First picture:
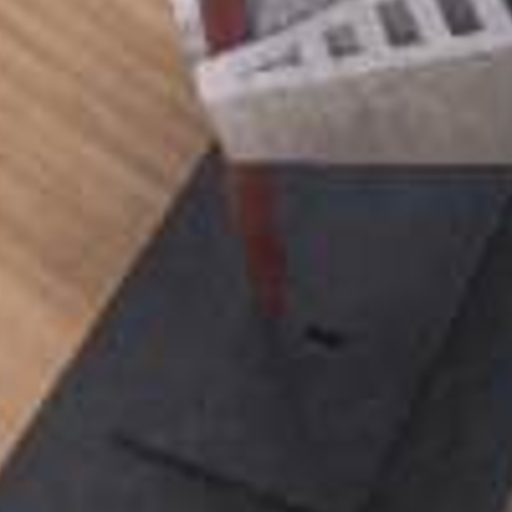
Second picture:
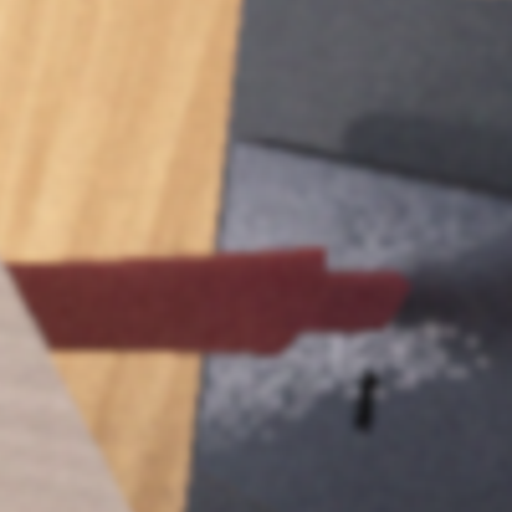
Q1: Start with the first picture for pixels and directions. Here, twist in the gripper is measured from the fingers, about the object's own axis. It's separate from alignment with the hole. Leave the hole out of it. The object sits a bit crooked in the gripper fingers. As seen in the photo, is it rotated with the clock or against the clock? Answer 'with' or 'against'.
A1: against
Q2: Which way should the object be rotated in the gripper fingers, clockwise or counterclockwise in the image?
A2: Clockwise
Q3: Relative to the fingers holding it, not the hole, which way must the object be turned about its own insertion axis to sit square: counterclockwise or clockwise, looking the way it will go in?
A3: Clockwise
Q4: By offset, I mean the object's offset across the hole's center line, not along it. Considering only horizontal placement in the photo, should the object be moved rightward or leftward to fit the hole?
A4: It should be moved rightward.
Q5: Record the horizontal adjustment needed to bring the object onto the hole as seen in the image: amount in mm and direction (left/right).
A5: 8 mm right
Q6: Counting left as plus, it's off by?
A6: 8 mm
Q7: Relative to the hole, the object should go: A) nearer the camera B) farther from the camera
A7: A
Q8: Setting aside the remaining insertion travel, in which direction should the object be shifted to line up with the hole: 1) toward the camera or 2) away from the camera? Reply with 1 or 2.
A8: 1
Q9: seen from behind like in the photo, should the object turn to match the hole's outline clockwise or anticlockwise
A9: anticlockwise
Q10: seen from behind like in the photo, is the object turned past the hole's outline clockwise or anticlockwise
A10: clockwise
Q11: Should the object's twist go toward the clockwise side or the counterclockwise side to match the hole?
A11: counterclockwise
